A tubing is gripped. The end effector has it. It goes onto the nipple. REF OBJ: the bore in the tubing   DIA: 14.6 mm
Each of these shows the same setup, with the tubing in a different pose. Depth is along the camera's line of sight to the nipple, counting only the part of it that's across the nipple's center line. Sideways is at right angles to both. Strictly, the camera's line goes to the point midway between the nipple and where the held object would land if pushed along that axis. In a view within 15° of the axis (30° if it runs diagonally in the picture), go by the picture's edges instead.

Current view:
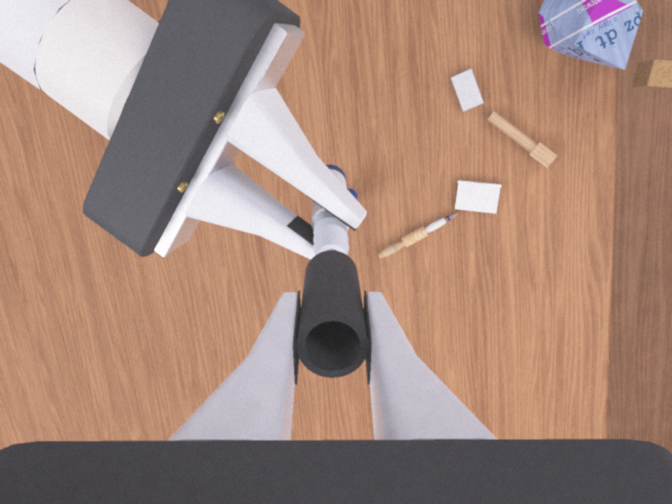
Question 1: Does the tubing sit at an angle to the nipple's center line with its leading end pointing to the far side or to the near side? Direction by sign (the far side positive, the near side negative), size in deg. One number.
+14

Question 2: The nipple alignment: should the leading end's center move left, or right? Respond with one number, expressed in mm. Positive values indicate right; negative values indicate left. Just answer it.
0

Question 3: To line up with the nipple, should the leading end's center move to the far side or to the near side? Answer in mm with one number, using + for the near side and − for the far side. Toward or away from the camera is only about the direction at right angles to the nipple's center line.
-3
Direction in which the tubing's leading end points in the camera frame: [-0.01, -0.32, 0.95]

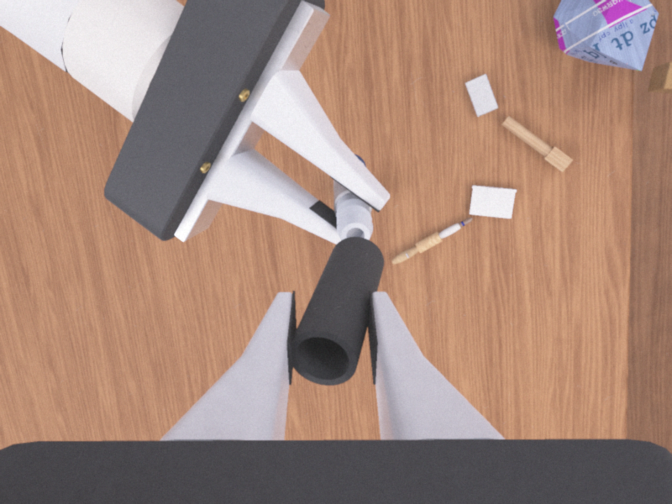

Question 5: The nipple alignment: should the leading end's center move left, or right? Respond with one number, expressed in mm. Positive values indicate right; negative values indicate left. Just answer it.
0

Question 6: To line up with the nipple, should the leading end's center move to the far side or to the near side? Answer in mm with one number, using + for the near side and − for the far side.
0
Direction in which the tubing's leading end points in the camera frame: [0.22, -0.49, 0.84]

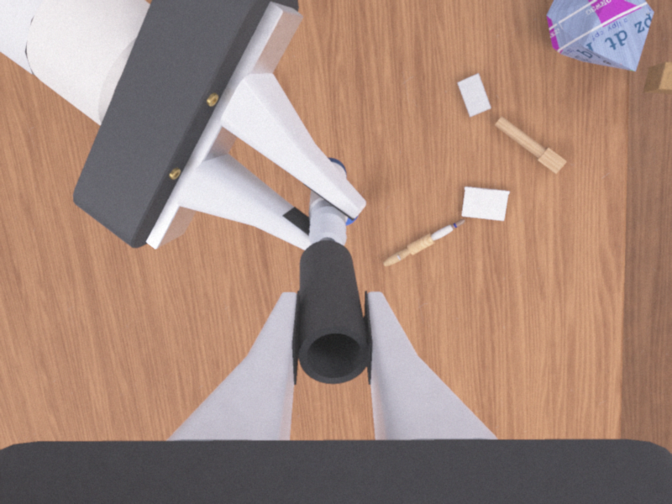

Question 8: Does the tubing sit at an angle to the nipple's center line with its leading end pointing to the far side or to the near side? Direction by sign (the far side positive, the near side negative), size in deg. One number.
+4

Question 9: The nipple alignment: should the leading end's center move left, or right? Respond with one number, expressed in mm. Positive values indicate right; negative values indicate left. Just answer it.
0

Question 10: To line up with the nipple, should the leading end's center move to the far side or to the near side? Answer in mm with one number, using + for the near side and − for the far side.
+2
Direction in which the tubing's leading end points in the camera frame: [-0.06, -0.45, 0.89]

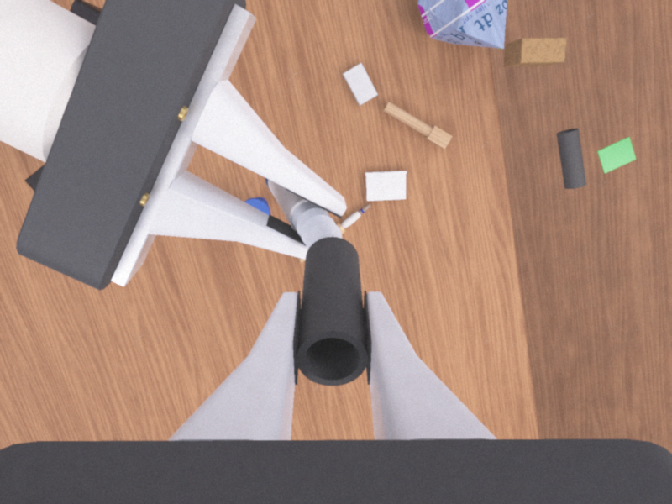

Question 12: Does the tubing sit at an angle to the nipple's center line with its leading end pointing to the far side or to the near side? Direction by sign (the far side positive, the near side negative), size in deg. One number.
+10

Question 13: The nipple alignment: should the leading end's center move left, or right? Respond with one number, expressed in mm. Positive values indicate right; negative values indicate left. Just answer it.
+2
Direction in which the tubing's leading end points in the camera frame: [0.00, -0.50, 0.87]

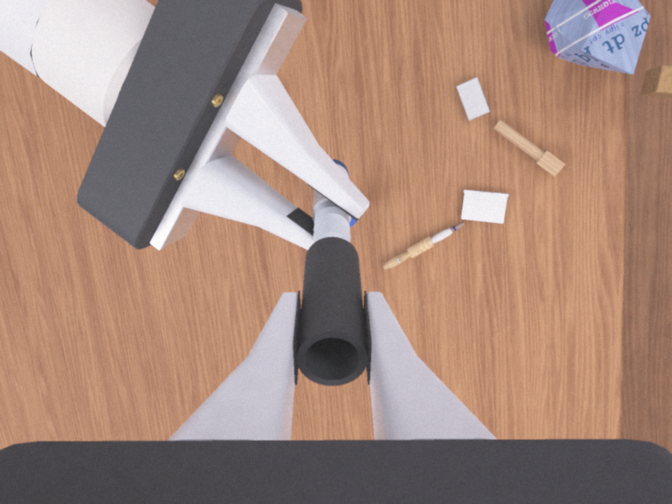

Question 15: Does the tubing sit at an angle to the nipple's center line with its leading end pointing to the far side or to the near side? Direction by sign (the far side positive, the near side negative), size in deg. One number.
0

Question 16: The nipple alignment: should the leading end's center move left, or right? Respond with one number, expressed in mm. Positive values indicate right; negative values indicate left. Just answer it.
0

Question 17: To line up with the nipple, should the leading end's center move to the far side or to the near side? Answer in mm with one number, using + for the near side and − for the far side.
0
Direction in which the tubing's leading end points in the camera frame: [0.00, -0.50, 0.87]

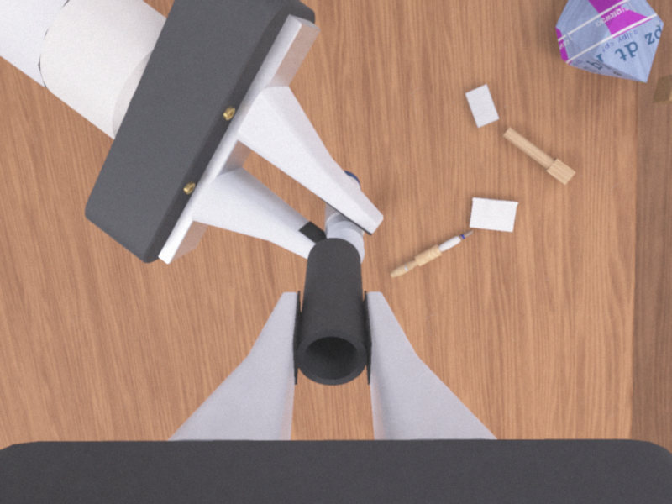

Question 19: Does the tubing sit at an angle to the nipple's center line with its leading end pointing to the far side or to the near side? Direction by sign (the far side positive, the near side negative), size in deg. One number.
+1

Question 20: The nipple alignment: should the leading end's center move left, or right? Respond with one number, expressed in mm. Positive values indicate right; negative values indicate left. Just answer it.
+4

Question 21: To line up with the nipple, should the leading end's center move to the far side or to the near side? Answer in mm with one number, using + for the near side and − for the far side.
-3
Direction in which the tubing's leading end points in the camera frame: [0.01, -0.48, 0.88]

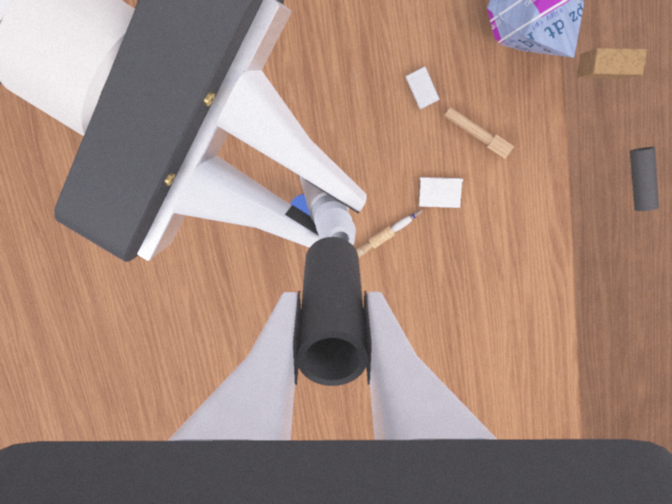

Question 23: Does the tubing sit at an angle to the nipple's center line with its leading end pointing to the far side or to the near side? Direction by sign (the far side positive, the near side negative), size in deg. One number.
+3

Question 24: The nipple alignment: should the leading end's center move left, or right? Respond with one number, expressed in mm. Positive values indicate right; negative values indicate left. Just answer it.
+5

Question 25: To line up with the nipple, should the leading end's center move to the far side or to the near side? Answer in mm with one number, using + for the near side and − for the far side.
+1
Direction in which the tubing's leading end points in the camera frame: [0.00, -0.50, 0.87]

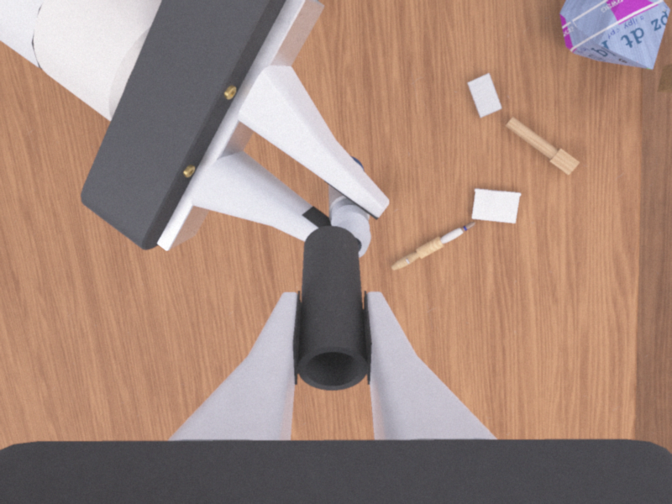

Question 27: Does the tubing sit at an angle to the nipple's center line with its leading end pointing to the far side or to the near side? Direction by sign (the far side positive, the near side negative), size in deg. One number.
-10

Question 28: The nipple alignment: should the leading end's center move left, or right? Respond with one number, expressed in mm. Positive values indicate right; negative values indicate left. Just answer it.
+7

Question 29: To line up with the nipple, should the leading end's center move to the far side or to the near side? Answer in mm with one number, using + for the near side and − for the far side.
-1
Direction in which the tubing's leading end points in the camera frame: [-0.01, -0.64, 0.77]
